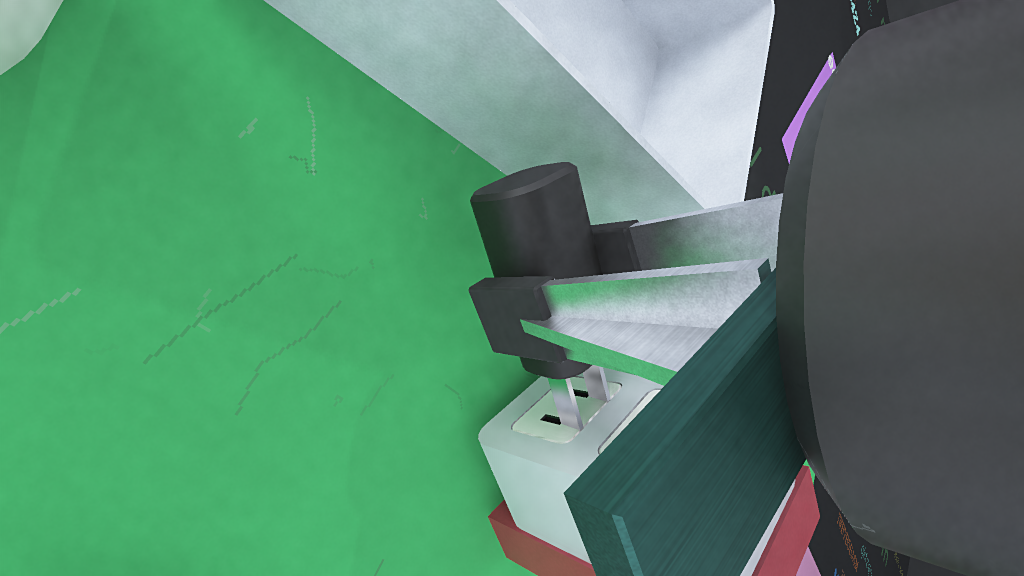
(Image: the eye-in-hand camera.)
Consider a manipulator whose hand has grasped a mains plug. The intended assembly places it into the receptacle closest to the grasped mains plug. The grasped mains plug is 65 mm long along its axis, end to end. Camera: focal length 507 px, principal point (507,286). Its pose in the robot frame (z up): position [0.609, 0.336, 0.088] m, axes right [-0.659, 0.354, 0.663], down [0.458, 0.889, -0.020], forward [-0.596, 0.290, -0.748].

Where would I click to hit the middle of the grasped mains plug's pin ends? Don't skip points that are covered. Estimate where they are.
(586,412)

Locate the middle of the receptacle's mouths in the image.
(566,406)

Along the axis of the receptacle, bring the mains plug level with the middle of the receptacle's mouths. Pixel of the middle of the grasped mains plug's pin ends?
(587,413)

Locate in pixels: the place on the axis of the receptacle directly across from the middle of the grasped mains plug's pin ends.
(565,404)

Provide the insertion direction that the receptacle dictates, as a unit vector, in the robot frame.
[0.02, 1.00, 0.00]

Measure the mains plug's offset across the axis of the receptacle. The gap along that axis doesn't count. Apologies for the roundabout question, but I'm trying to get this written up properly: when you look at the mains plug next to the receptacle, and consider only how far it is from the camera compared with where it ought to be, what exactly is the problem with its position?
It's too close to the camera

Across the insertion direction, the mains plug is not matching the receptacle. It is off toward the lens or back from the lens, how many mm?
Toward the lens, 7.1 mm.

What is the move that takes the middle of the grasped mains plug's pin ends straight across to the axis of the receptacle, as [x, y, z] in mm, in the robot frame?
[-1.2, 0.0, -8.4]

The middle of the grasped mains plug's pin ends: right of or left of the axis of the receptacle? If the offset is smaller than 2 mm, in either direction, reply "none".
right

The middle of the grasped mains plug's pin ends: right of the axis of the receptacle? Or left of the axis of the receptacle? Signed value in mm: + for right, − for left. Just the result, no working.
4.7

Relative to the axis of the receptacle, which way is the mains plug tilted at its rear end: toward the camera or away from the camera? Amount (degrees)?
toward, 4 degrees

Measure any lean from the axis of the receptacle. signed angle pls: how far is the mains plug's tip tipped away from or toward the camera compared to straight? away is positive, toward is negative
+4°

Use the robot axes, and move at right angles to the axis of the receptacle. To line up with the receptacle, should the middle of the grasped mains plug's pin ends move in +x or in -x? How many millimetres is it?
-x, 1.2 mm

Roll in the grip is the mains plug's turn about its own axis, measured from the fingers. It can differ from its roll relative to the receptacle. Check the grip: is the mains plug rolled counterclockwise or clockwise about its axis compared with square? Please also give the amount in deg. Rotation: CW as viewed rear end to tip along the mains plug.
counterclockwise, 2 degrees

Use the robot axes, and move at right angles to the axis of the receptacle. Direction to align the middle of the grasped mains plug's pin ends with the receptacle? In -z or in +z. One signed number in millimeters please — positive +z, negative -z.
-8.4

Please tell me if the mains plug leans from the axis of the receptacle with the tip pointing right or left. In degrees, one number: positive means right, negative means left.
-3

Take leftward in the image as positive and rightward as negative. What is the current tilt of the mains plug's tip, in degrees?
3°

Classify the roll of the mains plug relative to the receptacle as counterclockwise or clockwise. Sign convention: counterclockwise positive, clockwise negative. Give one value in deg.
-1
